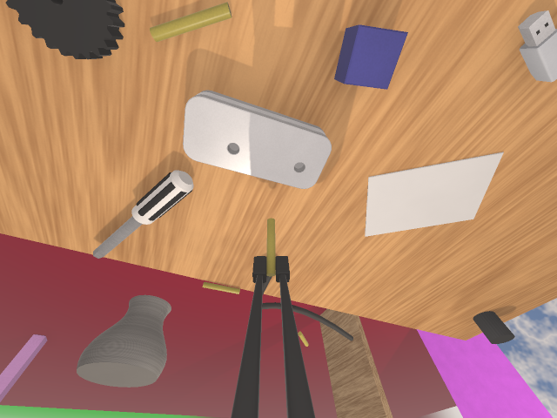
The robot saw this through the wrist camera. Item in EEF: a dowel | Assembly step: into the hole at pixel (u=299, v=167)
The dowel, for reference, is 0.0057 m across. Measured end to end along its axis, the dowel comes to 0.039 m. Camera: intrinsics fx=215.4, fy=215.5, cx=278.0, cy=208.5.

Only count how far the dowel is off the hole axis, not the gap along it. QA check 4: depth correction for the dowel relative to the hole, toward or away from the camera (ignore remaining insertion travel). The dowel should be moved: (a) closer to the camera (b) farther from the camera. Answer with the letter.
a
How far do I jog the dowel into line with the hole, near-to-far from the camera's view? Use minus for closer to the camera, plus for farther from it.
-38.2 mm
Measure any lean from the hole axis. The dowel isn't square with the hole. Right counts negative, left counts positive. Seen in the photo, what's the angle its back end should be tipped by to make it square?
-3°
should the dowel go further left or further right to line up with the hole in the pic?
further right
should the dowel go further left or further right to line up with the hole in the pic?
further right
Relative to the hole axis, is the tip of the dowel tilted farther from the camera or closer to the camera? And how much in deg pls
closer, 18°
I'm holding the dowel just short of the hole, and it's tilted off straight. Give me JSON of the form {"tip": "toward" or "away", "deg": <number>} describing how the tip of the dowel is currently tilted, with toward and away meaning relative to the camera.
{"tip": "toward", "deg": 18}
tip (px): (271, 220)
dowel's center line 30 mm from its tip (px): (271, 260)
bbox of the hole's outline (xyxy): [294, 162, 305, 172]
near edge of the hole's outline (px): (299, 162)
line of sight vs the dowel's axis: 58°
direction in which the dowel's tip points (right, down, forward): [-0.02, -0.82, 0.57]
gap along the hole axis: 1.1 mm
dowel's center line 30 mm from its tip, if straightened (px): (271, 251)
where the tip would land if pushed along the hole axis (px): (271, 219)
